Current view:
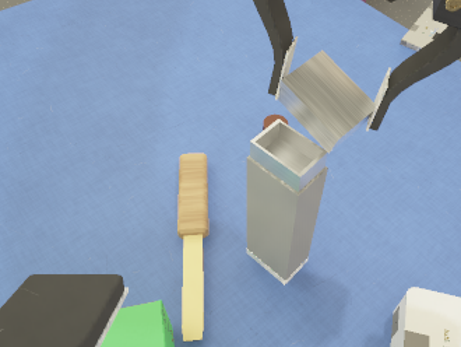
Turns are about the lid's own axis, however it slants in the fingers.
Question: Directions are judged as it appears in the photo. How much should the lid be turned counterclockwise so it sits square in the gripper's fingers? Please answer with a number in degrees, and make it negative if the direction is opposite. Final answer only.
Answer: 28
